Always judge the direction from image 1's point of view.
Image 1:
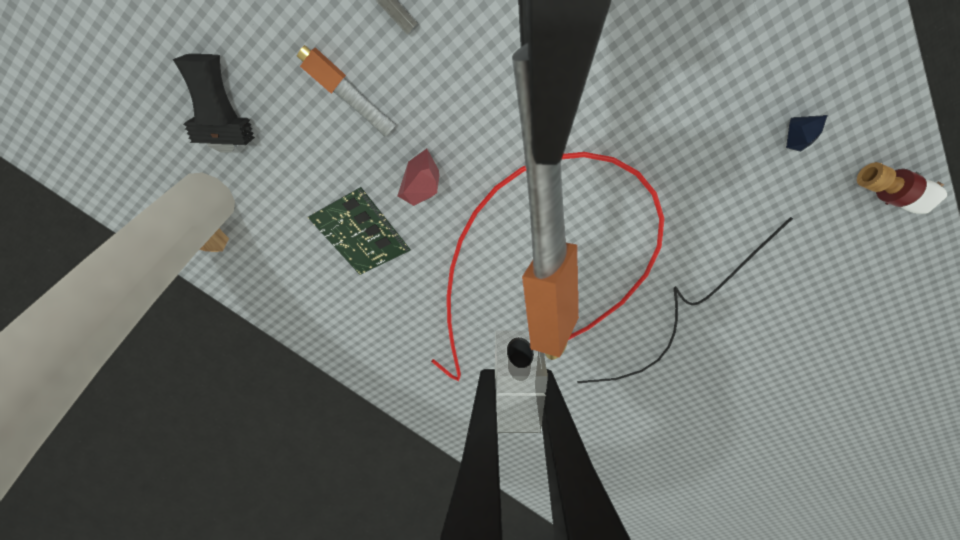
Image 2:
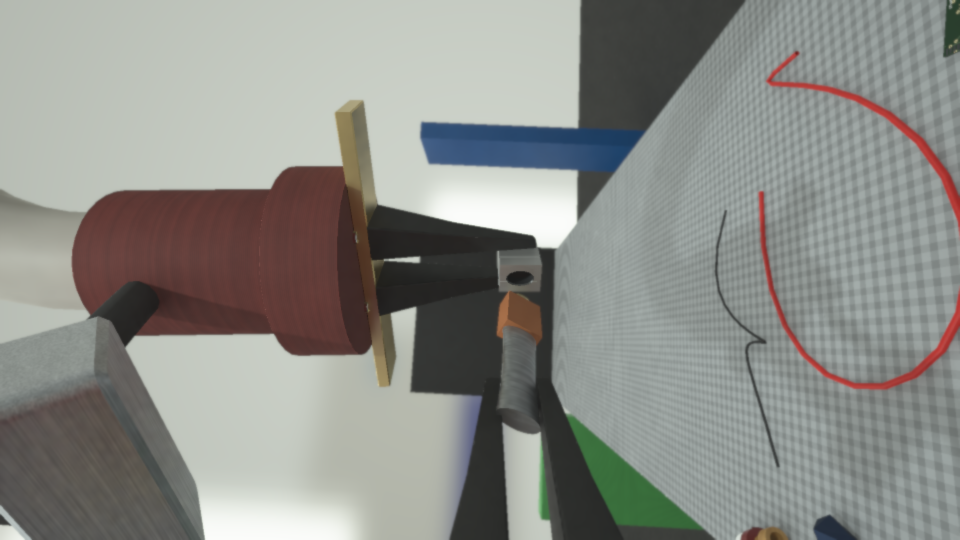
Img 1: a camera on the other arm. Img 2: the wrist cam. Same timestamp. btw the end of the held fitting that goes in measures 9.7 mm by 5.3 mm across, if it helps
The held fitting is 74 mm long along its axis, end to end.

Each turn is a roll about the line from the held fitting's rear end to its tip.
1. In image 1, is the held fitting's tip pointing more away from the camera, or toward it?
Away

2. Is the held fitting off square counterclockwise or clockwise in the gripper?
Clockwise

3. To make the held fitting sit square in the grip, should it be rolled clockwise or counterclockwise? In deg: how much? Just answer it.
28.6° counterclockwise
